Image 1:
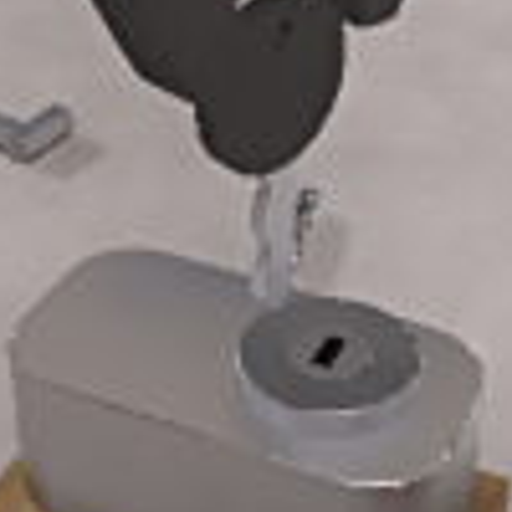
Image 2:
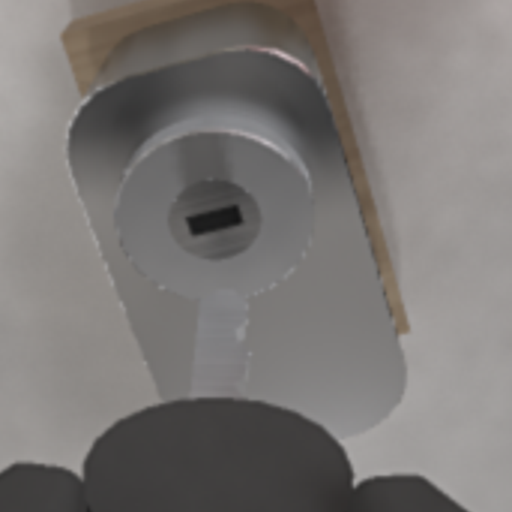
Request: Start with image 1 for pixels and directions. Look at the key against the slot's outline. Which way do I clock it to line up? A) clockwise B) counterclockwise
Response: B

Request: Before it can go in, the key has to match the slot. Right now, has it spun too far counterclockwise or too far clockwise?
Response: clockwise

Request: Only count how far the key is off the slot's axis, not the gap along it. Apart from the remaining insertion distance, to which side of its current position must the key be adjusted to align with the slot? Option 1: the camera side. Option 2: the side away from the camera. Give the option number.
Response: 1

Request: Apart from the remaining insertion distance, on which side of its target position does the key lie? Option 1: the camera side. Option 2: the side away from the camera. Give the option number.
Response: 2

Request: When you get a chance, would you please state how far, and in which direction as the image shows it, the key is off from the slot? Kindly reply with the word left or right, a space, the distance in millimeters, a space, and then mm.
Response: left 9.0 mm

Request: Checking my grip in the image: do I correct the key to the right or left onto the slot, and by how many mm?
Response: Right, 9.0 mm

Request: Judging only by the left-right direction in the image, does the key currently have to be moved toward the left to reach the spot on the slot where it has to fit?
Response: No
